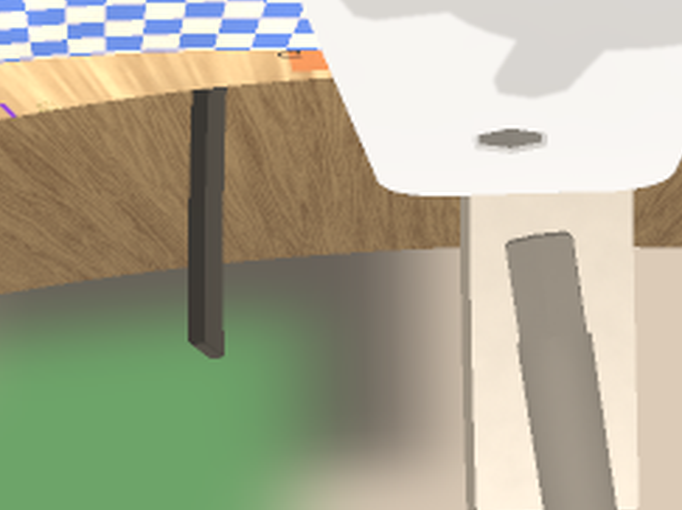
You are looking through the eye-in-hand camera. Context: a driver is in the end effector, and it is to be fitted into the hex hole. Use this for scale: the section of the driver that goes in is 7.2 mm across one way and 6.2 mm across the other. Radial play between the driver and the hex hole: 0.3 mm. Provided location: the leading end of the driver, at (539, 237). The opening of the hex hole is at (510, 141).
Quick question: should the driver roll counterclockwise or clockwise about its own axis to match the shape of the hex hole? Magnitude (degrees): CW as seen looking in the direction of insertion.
6.6° clockwise
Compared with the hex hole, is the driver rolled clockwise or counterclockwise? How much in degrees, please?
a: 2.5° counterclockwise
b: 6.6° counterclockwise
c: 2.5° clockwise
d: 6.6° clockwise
b
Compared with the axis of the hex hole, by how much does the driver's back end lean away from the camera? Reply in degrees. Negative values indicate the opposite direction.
7.2
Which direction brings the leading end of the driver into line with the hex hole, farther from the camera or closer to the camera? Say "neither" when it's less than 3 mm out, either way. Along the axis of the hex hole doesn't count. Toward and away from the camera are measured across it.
farther
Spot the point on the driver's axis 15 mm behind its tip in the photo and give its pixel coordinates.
(561, 387)
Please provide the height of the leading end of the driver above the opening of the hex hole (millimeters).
13.8
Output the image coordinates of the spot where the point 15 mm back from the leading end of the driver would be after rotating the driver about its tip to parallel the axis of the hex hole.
(541, 388)
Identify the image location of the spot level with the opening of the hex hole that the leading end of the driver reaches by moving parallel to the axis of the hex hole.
(537, 105)
